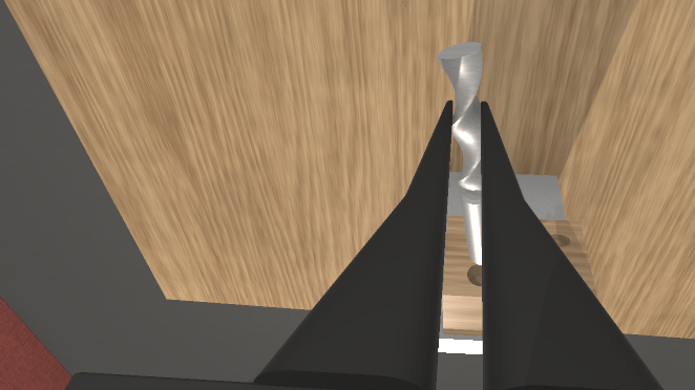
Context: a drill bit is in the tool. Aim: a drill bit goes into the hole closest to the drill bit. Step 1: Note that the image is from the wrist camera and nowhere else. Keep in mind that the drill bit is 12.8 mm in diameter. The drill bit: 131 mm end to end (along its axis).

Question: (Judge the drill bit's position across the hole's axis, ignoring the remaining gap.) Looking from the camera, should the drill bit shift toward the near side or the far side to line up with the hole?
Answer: Far side
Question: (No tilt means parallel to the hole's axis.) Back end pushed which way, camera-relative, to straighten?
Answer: Away from the camera.
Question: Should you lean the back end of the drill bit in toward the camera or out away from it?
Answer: away
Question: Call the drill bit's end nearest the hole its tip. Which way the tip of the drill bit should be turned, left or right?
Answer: It should be turned to the left.
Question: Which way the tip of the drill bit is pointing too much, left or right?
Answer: It points too much to the right.
